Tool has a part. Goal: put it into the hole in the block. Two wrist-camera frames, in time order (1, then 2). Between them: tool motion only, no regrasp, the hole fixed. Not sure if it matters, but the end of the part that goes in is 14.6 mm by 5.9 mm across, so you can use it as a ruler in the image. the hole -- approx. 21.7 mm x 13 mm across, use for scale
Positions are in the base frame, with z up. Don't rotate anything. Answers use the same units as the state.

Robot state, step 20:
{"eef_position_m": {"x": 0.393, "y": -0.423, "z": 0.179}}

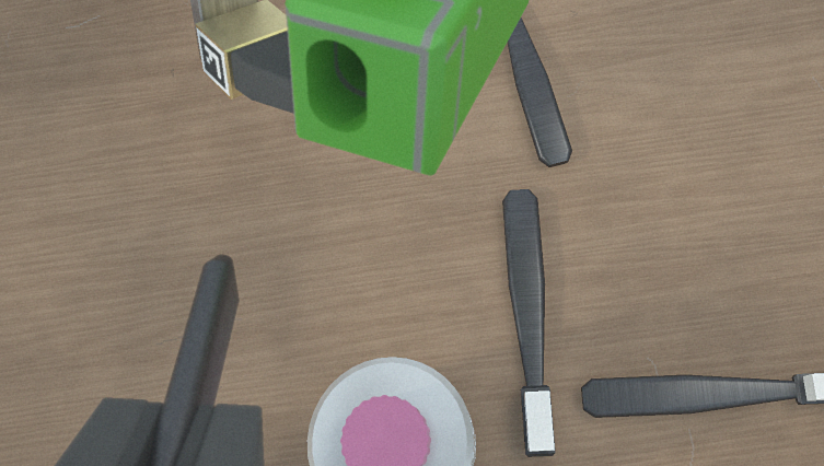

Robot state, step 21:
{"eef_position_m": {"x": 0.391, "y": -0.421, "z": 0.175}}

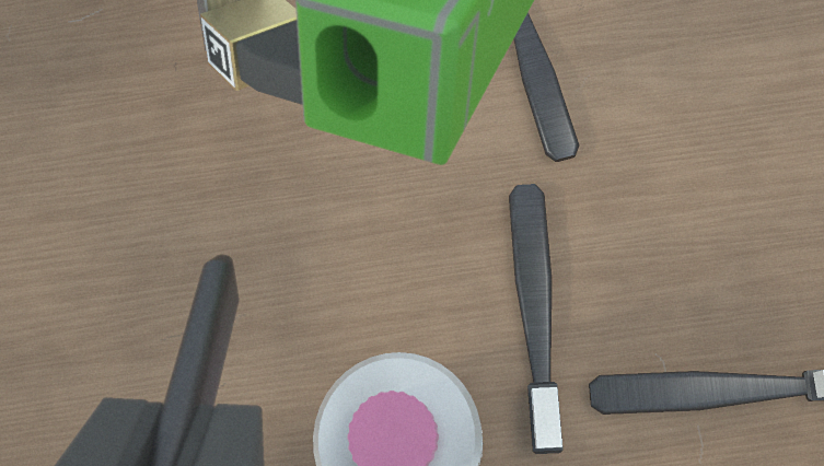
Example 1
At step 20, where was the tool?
{"x": 0.393, "y": -0.423, "z": 0.179}

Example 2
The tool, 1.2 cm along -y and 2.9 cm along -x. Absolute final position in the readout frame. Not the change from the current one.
{"x": 0.362, "y": -0.433, "z": 0.175}
